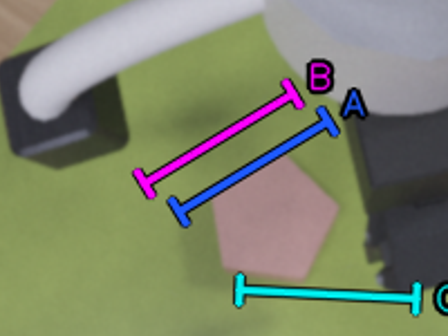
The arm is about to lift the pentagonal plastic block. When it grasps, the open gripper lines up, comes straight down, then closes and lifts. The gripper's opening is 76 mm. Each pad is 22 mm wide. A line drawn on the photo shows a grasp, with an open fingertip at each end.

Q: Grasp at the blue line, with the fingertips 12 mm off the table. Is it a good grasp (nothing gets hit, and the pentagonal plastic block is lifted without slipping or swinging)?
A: Yes
